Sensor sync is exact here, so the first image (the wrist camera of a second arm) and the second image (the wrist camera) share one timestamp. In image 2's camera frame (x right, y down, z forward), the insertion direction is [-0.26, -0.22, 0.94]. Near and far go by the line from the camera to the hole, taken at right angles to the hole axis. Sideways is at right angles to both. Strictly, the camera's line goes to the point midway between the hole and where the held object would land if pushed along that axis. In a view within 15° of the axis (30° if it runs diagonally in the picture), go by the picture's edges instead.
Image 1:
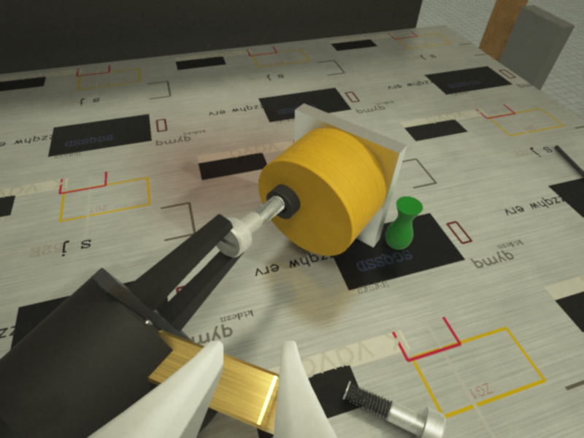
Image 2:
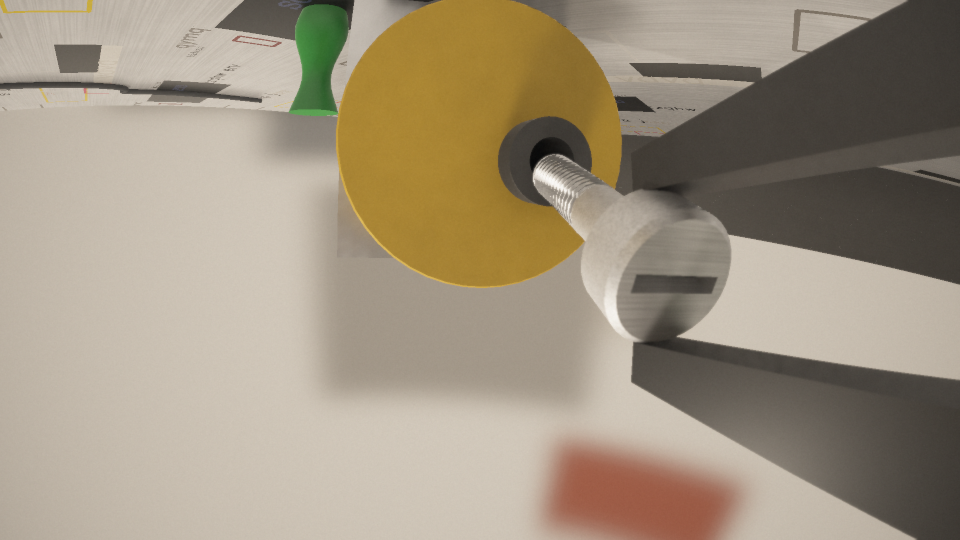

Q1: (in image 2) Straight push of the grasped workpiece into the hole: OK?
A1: Not yet. Tilt the grasped workpiece's rear end 14° up in the image and 6° farther from the camera, pivoting on its leading end. Shift the grasped workpiece 3.6 mm up in the image. Then guide it straight in.
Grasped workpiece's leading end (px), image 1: (277, 203)
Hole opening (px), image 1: (279, 205)
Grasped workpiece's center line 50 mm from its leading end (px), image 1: (234, 235)
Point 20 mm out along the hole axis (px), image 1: (261, 221)
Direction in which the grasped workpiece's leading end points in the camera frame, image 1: [0.51, -0.43, 0.75]
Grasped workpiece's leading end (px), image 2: (553, 175)
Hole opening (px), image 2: (552, 161)
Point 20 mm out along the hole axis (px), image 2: (590, 161)
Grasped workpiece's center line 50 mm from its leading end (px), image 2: (651, 260)
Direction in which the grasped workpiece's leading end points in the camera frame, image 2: [-0.16, -0.46, 0.87]
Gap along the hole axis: 1.6 mm
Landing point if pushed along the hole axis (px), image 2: (551, 175)
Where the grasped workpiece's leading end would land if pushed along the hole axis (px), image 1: (279, 202)

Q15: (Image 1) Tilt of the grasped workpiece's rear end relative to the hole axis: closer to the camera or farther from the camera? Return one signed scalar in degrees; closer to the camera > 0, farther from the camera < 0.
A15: 15

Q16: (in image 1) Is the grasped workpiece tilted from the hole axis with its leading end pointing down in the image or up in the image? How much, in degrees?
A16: Down, 4°

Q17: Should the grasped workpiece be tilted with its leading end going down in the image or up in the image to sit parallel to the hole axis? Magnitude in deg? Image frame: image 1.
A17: Up, 4°
